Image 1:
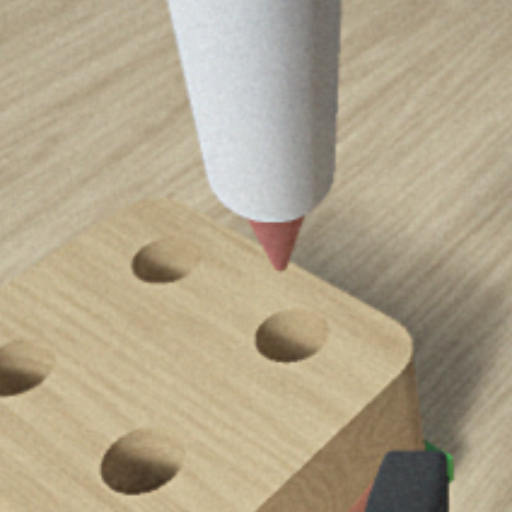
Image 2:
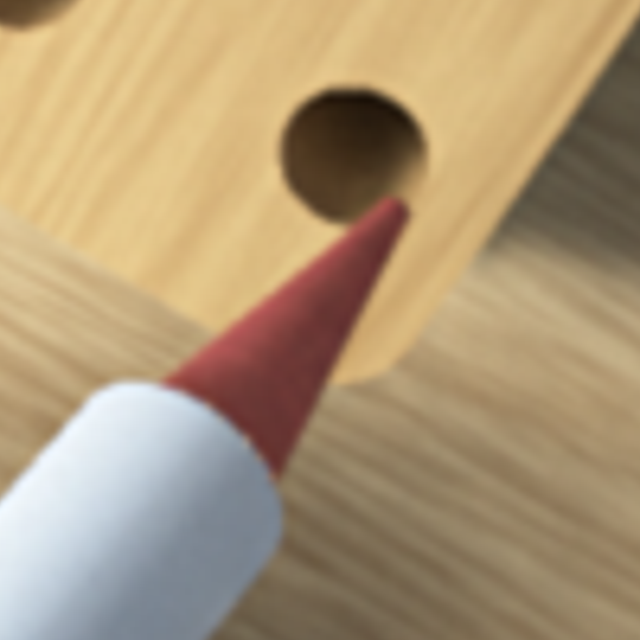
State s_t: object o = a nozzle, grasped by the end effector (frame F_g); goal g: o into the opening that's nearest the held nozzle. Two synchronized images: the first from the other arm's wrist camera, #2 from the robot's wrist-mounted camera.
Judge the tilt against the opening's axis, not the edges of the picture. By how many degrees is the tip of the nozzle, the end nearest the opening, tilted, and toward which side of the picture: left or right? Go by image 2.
19° to the right

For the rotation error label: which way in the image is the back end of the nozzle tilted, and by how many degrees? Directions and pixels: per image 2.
Left, 19°

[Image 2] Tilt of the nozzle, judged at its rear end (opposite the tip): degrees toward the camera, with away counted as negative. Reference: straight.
-18°

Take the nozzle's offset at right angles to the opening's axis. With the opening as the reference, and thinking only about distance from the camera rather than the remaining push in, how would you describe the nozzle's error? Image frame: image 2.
Closer to the camera than the target

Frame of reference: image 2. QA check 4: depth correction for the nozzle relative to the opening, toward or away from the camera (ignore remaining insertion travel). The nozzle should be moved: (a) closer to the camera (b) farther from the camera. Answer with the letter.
b

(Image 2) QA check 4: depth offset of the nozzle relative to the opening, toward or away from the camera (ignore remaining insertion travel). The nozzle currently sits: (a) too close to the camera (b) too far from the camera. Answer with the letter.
a

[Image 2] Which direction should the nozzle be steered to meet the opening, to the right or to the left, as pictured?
It should be steered to the left.

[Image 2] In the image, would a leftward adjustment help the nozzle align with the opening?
Yes
